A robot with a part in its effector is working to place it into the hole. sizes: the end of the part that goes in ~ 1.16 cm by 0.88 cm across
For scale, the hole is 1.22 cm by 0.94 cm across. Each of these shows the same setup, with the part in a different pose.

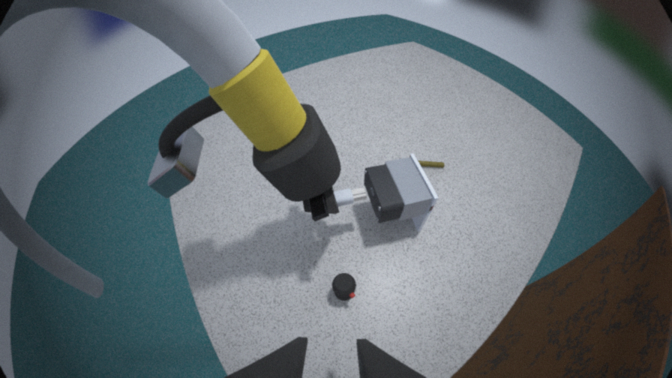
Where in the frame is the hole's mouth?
(372, 191)
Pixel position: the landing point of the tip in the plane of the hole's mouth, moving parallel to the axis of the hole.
(372, 191)

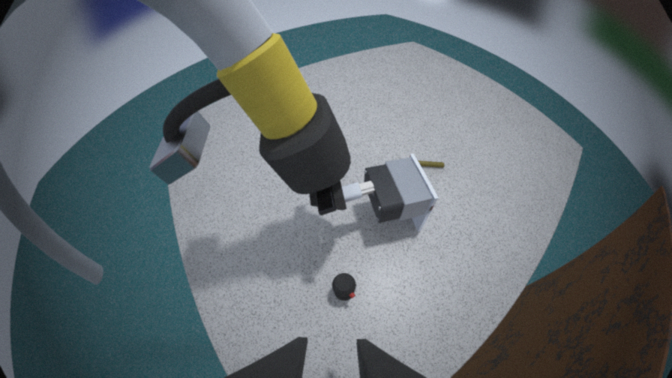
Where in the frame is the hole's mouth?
(372, 191)
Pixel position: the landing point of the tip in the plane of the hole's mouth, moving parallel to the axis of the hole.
(372, 186)

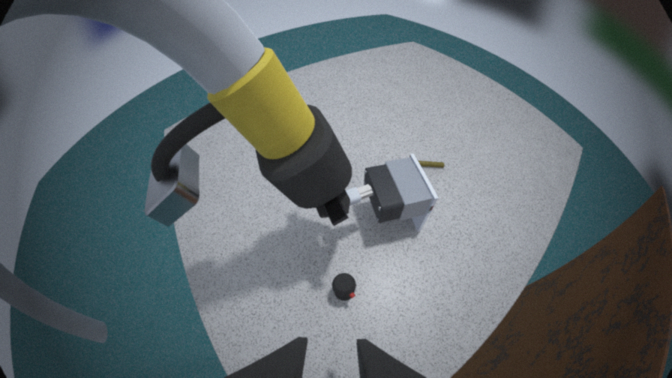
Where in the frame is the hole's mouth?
(372, 191)
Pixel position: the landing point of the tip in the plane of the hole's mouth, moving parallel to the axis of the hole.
(373, 189)

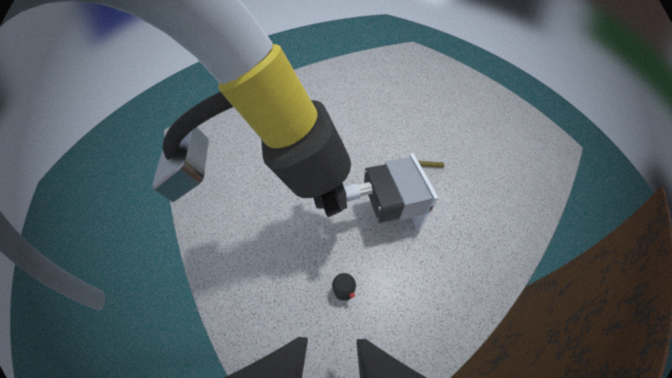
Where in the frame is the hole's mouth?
(372, 191)
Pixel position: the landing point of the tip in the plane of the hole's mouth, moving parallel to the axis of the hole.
(371, 187)

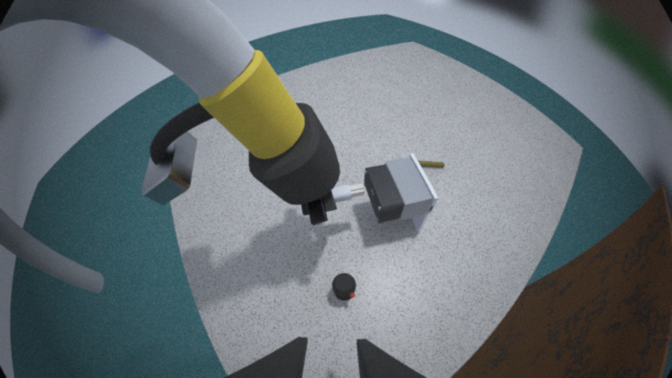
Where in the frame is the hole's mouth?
(372, 191)
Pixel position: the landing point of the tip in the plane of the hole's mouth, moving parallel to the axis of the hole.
(371, 187)

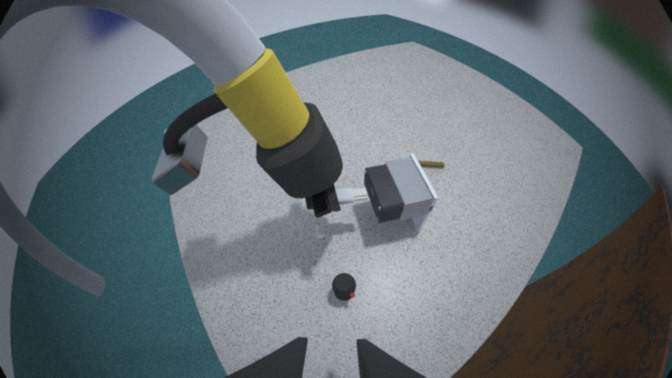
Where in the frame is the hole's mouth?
(372, 191)
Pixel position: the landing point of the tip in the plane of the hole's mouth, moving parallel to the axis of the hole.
(372, 192)

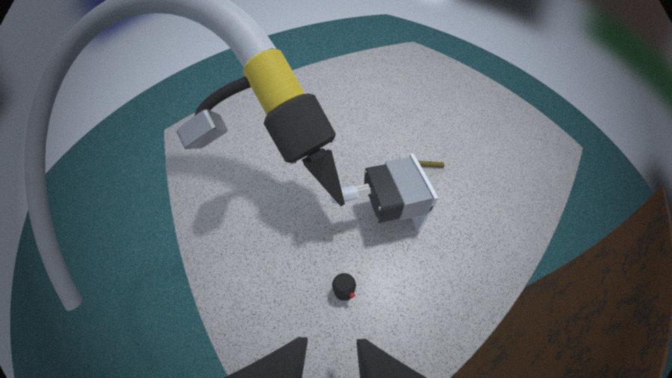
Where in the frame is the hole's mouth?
(372, 191)
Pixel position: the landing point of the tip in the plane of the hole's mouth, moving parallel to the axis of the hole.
(371, 188)
